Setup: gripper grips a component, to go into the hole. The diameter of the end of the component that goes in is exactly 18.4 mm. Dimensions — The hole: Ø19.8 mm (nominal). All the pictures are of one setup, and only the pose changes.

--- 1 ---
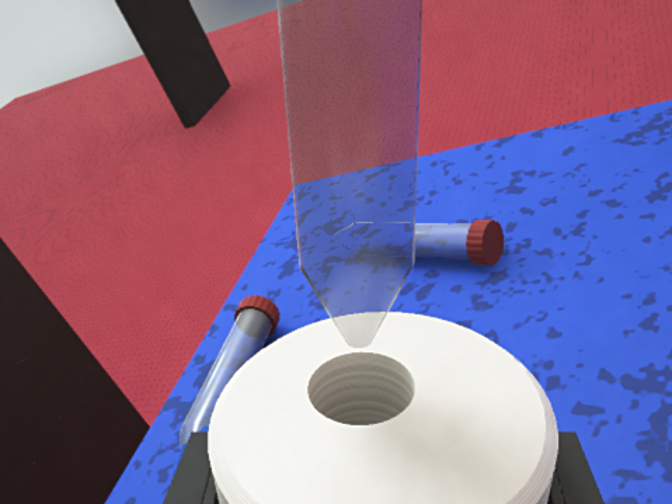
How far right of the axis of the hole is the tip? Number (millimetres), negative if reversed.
0
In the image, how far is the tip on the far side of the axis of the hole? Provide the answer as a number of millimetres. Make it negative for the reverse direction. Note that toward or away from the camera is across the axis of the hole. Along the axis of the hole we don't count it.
0
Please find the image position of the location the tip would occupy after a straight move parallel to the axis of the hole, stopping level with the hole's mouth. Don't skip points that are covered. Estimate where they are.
(360, 386)

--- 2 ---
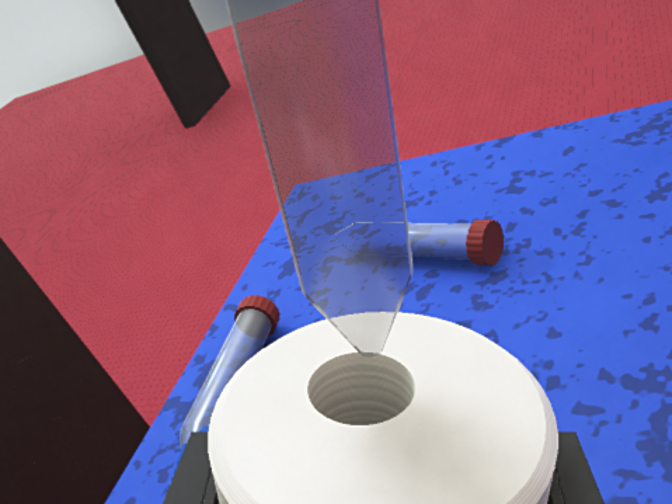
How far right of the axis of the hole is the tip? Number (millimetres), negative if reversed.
2
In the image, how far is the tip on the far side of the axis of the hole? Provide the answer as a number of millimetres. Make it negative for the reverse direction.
0
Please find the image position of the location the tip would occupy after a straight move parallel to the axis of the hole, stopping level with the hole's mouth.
(371, 384)

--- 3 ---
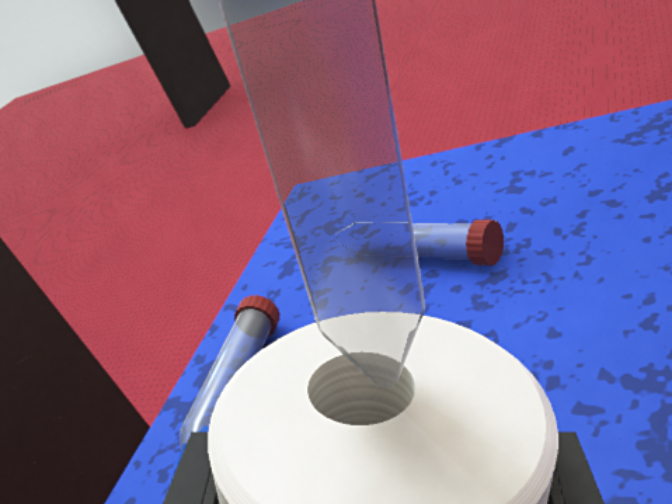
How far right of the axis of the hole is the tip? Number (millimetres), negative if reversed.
5
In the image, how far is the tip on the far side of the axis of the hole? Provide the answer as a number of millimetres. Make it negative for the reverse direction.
0
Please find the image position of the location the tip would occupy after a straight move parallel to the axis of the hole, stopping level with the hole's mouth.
(386, 385)

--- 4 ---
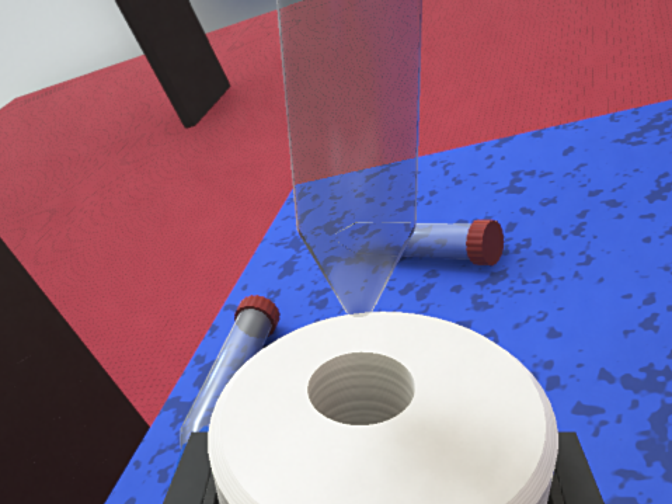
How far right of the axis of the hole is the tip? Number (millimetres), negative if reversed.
0
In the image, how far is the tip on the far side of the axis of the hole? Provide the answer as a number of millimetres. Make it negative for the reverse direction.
0
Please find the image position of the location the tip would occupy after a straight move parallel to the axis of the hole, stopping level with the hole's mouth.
(361, 386)

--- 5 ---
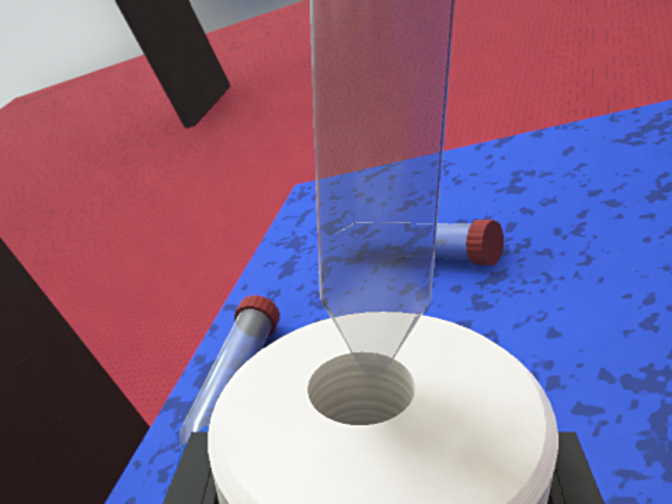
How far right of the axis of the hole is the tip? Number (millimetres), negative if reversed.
2
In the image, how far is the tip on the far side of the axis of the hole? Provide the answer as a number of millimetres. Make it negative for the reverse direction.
-1
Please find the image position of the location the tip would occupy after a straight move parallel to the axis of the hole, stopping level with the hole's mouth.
(374, 388)

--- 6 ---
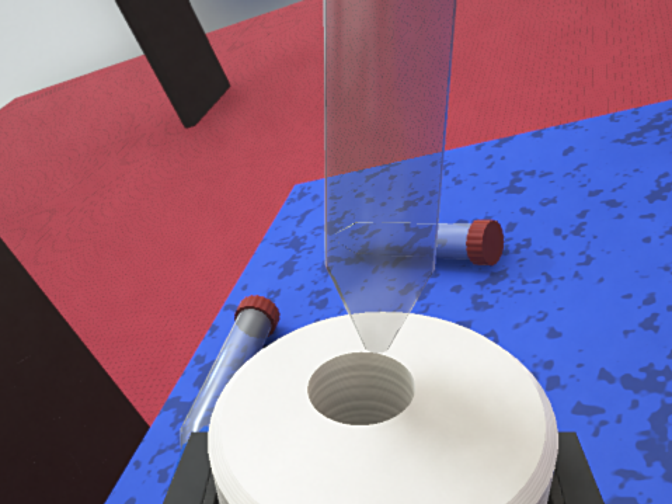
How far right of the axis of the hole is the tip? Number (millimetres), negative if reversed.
3
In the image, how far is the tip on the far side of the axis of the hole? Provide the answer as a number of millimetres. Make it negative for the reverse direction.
3
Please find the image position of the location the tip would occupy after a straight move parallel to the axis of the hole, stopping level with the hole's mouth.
(377, 377)

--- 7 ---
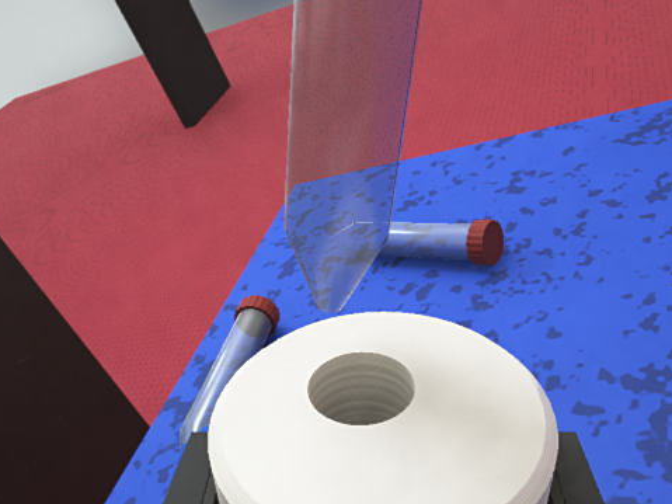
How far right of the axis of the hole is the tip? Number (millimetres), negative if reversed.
-5
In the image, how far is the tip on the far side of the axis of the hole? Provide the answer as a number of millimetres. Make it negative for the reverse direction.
12
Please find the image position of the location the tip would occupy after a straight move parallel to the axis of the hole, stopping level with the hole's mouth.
(332, 345)
